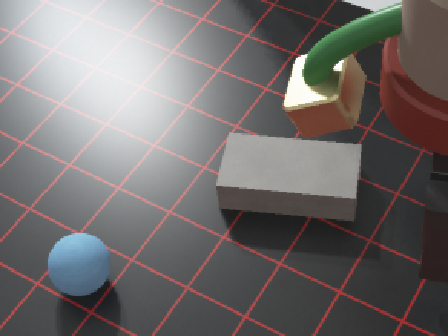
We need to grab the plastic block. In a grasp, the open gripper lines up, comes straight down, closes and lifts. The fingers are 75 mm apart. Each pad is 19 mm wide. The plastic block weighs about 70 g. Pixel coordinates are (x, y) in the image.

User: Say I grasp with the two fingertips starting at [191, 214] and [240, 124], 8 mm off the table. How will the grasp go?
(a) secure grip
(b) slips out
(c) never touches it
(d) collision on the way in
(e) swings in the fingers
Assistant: b
